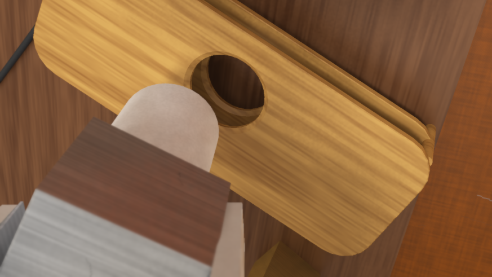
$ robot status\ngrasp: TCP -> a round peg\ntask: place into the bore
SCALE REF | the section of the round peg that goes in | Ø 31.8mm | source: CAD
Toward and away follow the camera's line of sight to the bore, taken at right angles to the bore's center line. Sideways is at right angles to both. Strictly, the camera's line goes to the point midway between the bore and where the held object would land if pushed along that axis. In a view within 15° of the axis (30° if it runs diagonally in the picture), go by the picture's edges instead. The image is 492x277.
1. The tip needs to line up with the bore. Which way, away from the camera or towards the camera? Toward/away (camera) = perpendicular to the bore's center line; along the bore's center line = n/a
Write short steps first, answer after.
Tip at (171, 126), bore at (224, 94)
Gap along the axis ≈ 44.5 mm
Pushed straight in, it lands at (223, 75)
Its miss has a component of 12.1 px towards the camera
Scale that way ≈ 2.1 px/mm
Offset = 12.1 / 2.1 = 5.8 mm
Answer: away

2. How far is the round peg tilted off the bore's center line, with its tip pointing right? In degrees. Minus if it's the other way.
-10

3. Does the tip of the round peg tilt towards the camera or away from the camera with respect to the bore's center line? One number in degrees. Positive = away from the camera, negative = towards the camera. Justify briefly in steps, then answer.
Tip at (171, 126)
50 mm back along its center line: (130, 214)
If it were straight, that would be at (78, 217)
The difference has a component of 30.8 px towards the camera
At about 2.73 px/mm, that's 30.8 / 2.73 = 11.3 mm
Its tail end leans asin(11.3 / 50) = 13° that way, so its tip points away from the camera
Answer: 13
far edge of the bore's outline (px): (202, 117)
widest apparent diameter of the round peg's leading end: 86 px
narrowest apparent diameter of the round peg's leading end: 75 px
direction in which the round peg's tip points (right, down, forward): [0.00, -0.41, 0.91]
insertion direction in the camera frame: [0.28, -0.44, 0.85]
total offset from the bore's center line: 8.1 mm
